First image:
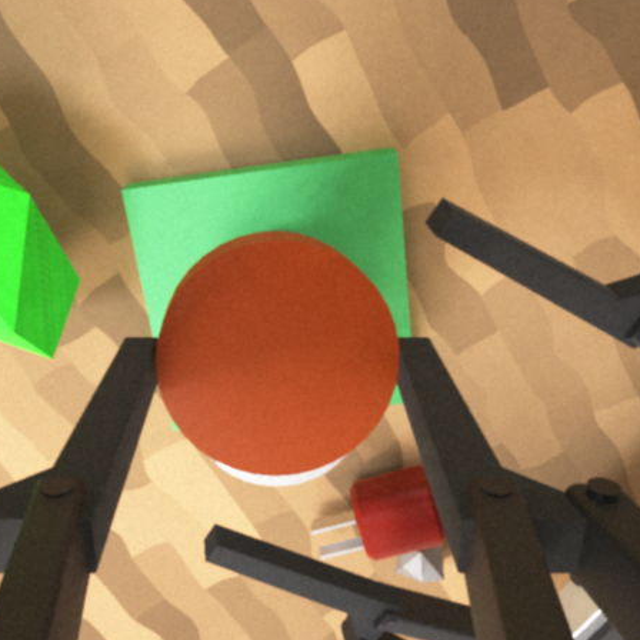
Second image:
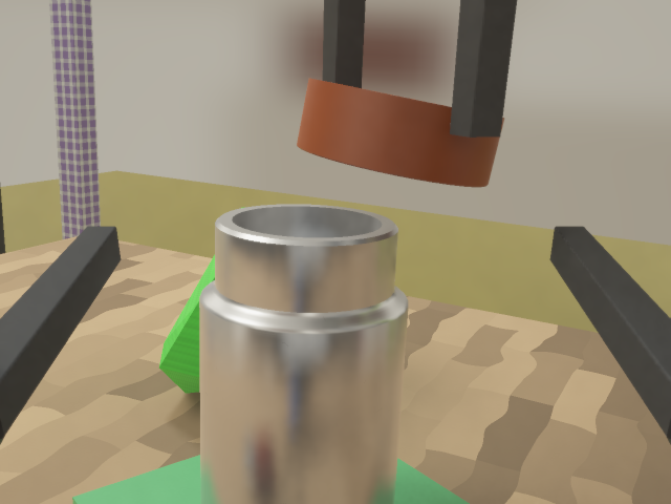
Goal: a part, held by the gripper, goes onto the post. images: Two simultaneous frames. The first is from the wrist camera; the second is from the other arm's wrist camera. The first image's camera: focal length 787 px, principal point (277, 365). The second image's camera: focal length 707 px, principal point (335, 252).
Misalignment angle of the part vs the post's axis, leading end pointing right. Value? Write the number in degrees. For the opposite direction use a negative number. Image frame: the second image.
-9

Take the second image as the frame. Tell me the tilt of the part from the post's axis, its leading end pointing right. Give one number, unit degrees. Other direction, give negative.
-9

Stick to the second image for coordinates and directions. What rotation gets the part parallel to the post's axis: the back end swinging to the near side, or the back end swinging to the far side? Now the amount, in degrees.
Near side, 1 degree

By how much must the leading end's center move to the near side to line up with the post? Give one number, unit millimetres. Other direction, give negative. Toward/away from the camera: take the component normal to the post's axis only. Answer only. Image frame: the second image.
14.2

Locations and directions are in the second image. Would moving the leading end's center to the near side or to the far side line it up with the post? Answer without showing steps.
Near side
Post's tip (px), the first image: (277, 413)
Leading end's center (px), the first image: (273, 342)
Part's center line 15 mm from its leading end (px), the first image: (278, 360)
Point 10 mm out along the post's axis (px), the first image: (277, 432)
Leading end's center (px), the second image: (391, 164)
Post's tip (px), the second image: (307, 220)
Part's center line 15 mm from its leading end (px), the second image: (404, 107)
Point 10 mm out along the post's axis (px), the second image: (308, 180)
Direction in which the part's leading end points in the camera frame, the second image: [-0.19, 0.95, 0.23]
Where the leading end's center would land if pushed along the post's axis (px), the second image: (388, 213)
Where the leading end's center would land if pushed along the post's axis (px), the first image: (273, 322)

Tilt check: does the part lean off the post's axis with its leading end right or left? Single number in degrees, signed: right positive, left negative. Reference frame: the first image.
-4

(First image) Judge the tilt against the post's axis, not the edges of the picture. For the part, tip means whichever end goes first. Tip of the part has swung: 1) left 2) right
1
